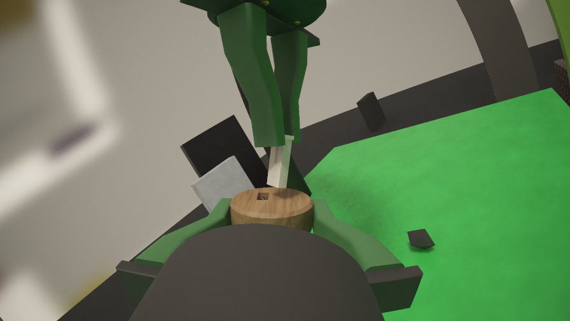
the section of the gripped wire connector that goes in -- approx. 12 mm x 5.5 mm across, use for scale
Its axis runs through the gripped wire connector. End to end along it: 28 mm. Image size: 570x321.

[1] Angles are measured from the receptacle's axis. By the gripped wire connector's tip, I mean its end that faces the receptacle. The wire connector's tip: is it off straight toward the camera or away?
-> Toward, by 8°.

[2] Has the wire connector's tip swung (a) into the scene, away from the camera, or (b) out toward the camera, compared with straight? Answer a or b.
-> b

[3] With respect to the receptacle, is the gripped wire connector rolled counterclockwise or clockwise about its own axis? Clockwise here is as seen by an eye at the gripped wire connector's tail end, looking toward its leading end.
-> Counterclockwise

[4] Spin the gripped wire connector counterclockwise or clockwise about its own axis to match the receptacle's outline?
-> Clockwise

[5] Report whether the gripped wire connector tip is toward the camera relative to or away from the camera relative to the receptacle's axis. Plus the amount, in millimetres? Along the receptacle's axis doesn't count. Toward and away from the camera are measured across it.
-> 3 mm toward

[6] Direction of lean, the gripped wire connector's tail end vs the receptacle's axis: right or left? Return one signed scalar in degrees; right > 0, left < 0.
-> 7

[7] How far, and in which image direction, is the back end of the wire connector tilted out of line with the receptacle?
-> 7° to the right

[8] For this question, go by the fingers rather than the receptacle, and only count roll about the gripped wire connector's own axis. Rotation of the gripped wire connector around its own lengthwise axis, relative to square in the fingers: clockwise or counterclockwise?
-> Clockwise

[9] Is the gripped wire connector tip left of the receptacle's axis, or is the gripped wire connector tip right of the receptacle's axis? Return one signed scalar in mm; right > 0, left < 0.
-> 7

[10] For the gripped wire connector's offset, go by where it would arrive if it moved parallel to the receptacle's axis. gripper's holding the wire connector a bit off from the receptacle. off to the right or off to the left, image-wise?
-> to the right
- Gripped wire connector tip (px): [276, 186]
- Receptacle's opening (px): [263, 196]
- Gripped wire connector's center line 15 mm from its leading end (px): [279, 159]
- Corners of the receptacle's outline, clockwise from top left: [258, 192], [269, 192], [267, 200], [256, 199]
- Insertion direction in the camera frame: [0.00, 0.98, 0.18]
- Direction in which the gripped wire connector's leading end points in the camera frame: [-0.12, 0.99, 0.03]
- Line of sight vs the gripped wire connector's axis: 82°
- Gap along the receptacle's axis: 7 mm
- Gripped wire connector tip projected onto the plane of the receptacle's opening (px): [276, 197]
